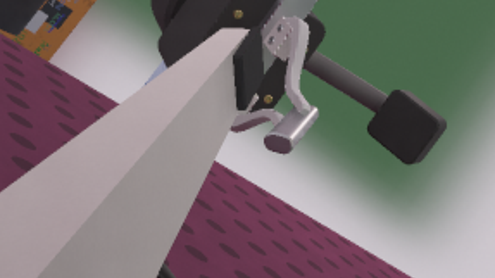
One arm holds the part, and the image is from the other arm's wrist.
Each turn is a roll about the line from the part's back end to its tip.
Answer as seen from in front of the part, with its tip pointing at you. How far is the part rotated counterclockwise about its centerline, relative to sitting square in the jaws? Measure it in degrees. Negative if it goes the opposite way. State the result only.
+21
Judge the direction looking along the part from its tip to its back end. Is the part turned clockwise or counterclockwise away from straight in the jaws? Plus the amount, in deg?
21° counterclockwise
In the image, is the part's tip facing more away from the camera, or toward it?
Toward
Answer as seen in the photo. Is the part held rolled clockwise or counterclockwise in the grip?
Counterclockwise
